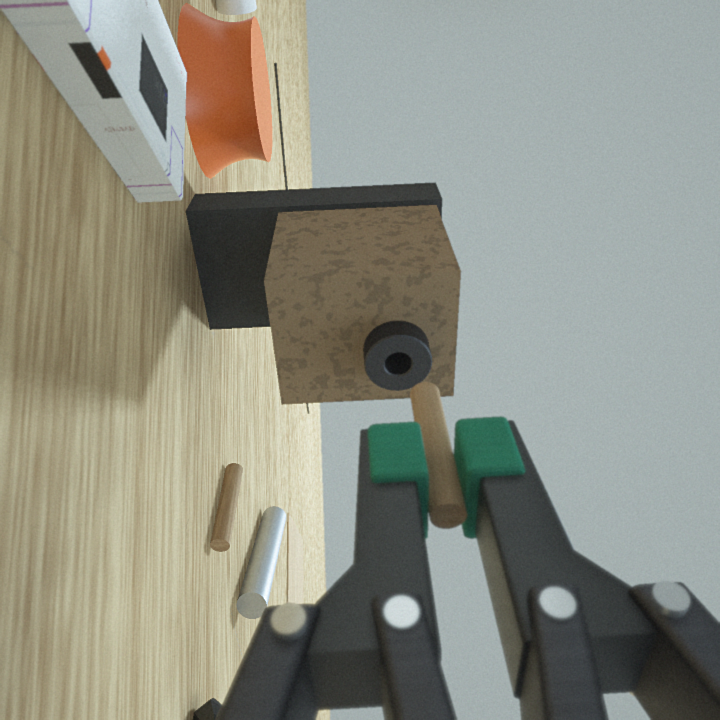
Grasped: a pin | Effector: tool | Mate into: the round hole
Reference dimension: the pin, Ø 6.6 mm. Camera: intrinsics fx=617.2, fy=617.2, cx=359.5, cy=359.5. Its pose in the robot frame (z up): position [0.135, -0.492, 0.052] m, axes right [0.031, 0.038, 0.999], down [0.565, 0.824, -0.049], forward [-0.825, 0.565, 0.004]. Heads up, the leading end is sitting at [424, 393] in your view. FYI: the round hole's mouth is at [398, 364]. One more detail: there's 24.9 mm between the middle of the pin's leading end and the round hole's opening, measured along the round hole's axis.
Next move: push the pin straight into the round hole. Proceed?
Not yet. Move the pin 5 mm to the left and 8 mm further from the camera. Then push it straight in.

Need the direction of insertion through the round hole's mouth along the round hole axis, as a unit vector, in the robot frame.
[-1.00, 0.00, 0.00]

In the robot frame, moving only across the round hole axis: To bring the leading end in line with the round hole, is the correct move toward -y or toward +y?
+y

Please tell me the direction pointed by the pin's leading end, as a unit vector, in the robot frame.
[-1.00, 0.00, 0.00]

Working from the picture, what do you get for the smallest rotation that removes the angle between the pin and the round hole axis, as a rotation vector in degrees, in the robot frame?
[0, 0, 0]

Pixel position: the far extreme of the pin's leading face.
[426, 405]

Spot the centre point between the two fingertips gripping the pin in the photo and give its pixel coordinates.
[436, 453]

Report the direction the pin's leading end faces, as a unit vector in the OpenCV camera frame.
[-0.03, -0.56, 0.82]

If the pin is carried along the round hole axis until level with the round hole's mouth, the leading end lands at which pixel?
[413, 335]

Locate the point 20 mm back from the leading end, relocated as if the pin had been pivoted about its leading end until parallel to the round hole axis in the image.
[436, 455]
